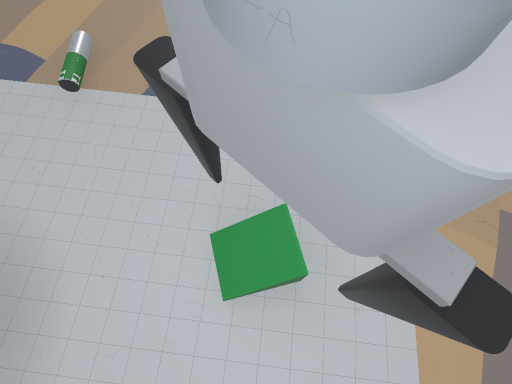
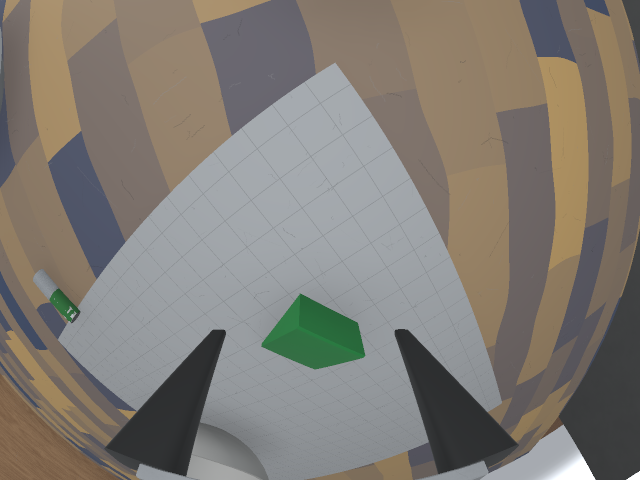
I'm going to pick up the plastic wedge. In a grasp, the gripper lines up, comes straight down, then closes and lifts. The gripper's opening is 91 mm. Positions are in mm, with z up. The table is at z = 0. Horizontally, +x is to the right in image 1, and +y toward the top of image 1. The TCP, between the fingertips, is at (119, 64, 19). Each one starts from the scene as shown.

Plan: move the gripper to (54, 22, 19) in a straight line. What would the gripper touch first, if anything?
Nothing

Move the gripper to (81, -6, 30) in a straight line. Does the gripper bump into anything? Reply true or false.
false

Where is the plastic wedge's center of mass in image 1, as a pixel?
(264, 251)
